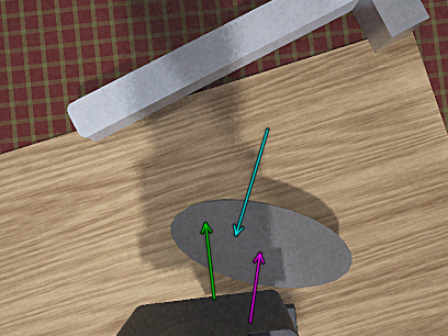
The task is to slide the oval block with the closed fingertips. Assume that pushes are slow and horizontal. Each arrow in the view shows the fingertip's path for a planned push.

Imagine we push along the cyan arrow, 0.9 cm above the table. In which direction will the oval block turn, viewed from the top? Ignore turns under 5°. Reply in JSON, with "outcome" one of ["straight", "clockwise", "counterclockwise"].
{"outcome": "counterclockwise"}
